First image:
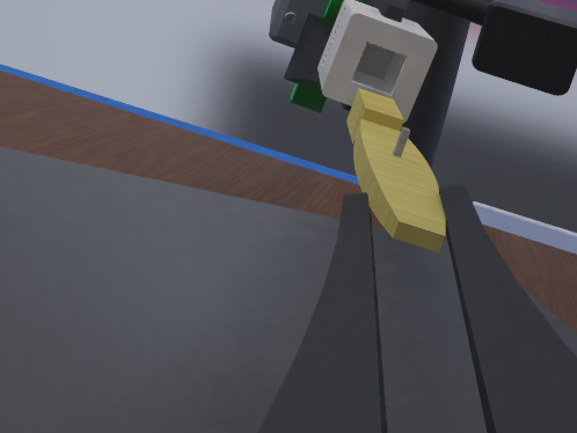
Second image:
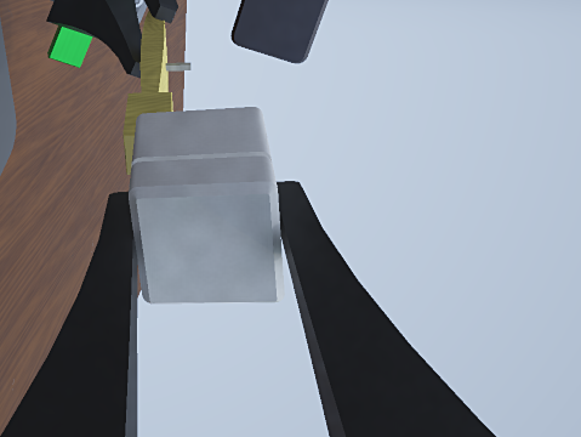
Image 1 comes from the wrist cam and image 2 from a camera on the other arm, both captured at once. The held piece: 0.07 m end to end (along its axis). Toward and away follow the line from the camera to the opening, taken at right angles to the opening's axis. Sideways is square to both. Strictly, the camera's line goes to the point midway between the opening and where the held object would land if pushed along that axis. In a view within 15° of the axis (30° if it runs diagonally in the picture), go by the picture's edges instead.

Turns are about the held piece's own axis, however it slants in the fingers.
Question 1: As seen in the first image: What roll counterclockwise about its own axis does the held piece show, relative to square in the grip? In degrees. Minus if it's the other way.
-26
